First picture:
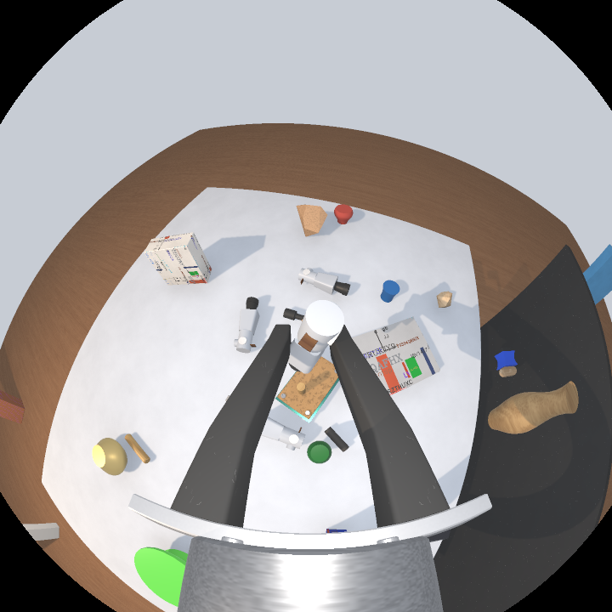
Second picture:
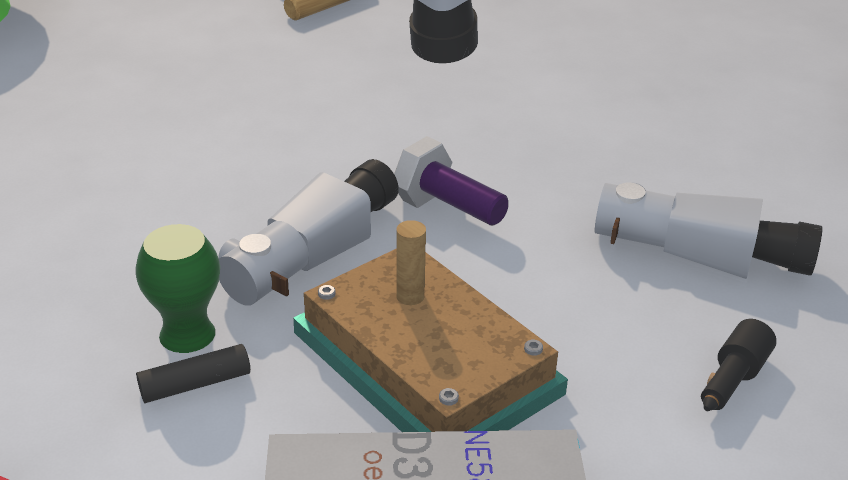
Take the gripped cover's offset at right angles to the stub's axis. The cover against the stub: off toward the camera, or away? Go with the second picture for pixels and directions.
toward the camera
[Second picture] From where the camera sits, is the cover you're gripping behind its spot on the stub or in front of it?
In front
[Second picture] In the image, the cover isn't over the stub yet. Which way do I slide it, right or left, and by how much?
Left, 9 mm
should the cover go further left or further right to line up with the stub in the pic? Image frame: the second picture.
further left
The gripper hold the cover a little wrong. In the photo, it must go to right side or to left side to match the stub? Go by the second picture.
Left side
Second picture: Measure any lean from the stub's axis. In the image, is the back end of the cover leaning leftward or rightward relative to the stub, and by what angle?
Leftward, 4°
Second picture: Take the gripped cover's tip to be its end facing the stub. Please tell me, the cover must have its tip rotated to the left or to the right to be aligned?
To the left.
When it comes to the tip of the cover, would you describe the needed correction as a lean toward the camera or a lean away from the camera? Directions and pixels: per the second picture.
Toward
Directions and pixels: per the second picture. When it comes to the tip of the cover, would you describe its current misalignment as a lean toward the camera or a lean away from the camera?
Away
